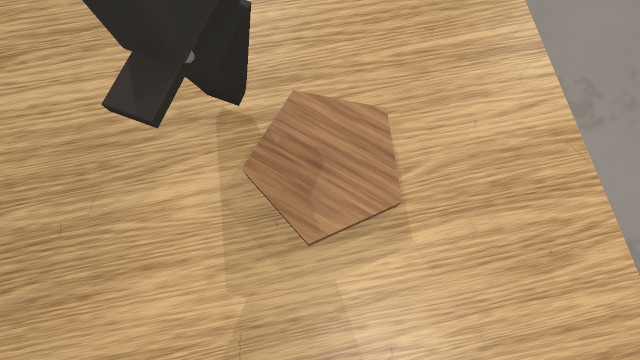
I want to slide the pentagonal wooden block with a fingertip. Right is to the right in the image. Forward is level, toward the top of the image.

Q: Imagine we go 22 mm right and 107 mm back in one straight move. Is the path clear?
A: No.
